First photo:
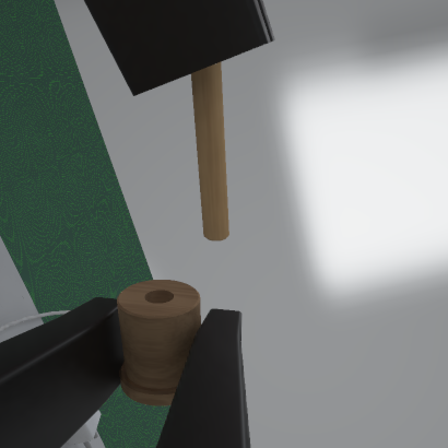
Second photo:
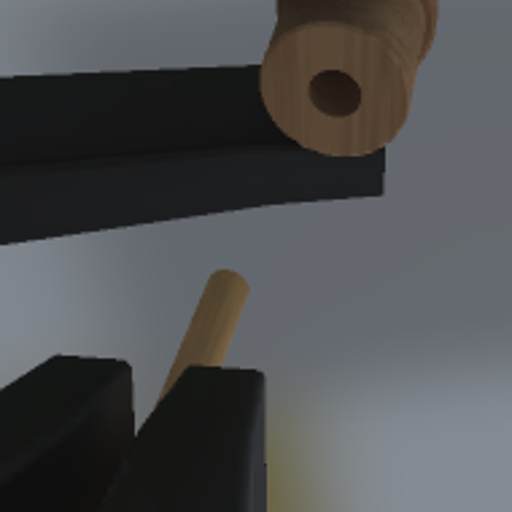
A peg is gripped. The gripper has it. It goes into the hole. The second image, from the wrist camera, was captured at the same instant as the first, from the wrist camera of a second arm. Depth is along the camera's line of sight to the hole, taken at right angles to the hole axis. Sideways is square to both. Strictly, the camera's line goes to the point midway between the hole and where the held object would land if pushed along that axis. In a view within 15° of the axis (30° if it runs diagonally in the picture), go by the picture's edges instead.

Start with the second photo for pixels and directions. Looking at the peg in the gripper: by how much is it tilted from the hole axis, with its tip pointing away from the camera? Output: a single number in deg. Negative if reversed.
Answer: +2
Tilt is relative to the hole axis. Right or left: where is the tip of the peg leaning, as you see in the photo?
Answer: right
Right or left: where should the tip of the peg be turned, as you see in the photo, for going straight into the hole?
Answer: left
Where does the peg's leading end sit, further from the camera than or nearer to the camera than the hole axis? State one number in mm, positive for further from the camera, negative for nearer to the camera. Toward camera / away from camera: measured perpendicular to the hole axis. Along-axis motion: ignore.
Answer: +17.1
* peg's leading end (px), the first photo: [216, 237]
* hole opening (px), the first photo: [159, 296]
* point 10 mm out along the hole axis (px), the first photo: [156, 256]
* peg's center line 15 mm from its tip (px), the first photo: [211, 156]
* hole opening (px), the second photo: [335, 93]
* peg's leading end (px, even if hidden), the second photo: [229, 283]
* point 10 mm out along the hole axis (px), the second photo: [322, 139]
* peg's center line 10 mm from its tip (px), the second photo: [208, 336]
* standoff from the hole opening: 19.6 mm
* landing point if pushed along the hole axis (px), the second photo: [260, 188]
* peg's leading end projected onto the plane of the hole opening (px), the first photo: [217, 324]
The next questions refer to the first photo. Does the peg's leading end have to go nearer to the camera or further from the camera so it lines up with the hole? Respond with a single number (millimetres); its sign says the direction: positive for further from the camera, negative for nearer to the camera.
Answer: +13.2
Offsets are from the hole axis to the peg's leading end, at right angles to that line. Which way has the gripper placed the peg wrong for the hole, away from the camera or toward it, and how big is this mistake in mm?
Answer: Toward the camera, 13.2 mm.
